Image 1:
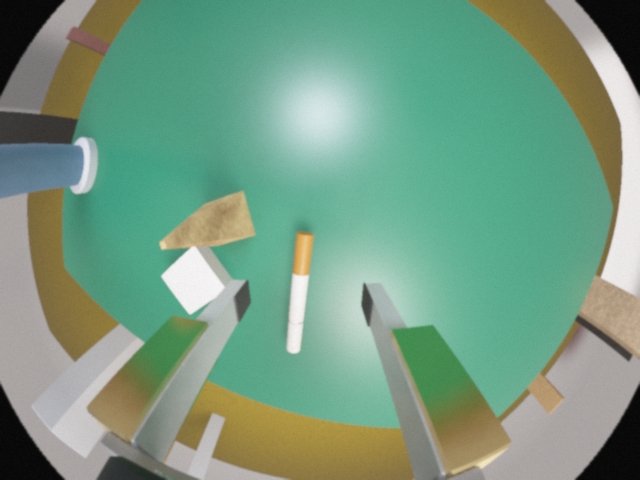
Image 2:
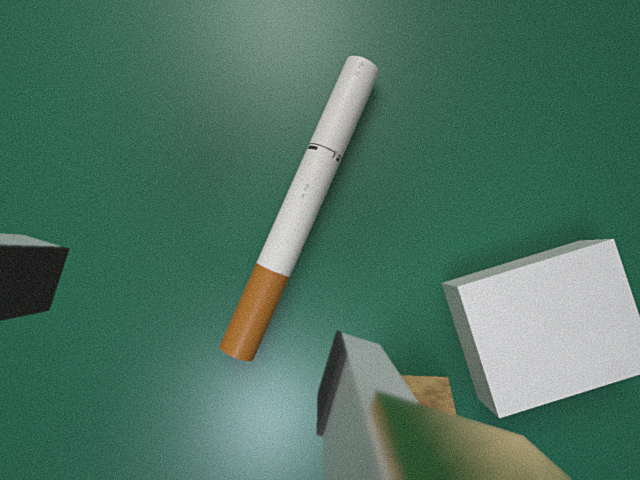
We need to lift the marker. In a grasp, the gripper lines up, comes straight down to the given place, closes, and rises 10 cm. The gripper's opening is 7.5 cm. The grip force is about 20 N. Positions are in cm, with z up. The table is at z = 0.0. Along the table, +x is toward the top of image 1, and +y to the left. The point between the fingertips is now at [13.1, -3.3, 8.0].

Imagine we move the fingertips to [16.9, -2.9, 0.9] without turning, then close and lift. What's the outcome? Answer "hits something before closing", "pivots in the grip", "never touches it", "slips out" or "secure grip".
never touches it

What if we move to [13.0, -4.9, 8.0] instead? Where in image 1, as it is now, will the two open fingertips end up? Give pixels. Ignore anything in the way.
[272, 294] and [383, 295]

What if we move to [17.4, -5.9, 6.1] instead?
[287, 224] and [394, 225]

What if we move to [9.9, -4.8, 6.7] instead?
[277, 321] and [373, 322]

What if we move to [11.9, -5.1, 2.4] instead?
[288, 277] and [369, 277]
